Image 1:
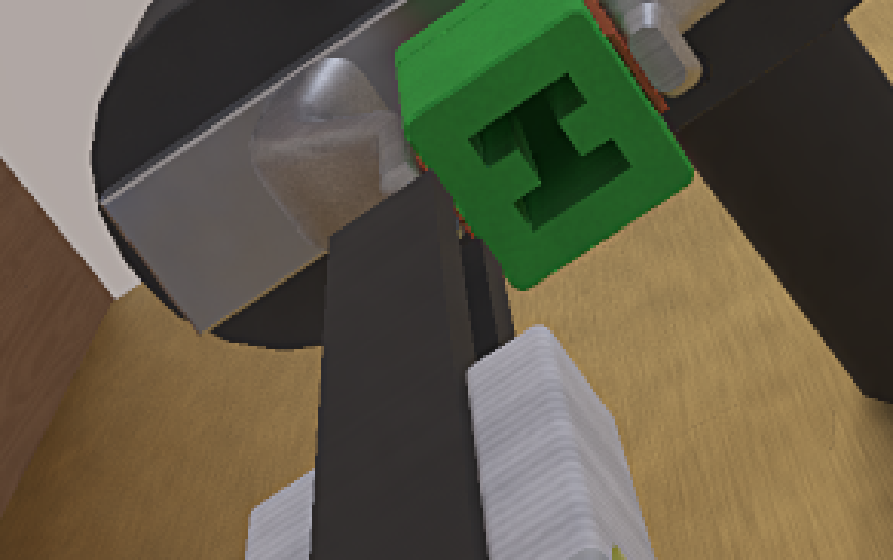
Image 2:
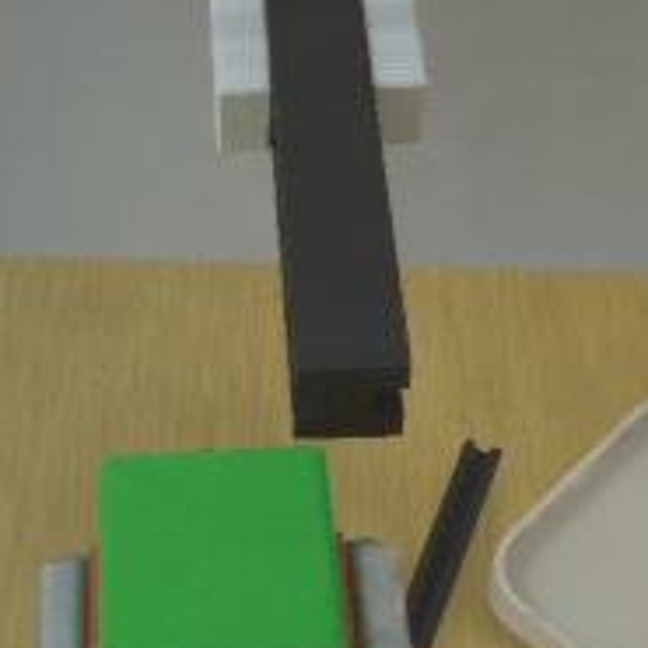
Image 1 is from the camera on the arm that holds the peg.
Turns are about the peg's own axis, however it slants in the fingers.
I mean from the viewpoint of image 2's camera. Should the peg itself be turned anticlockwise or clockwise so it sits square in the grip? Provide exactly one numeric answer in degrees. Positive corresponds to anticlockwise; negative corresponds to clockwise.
0

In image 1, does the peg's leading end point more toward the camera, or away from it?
away
